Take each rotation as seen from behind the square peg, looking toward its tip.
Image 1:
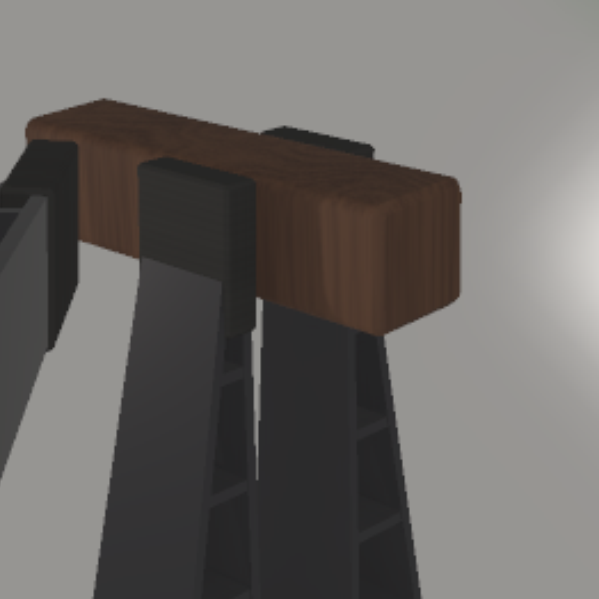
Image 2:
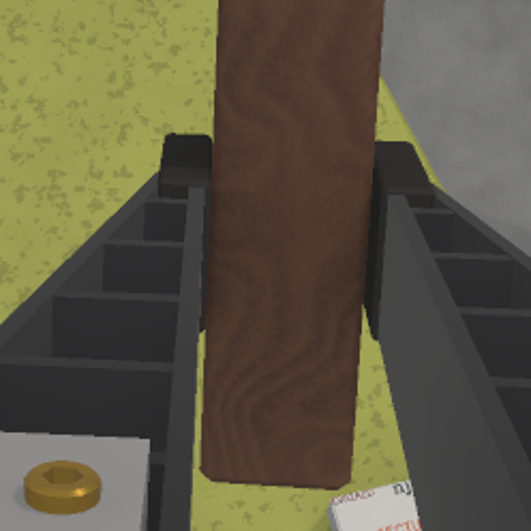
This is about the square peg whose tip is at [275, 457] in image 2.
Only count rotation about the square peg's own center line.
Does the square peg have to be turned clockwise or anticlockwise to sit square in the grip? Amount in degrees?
2° anticlockwise
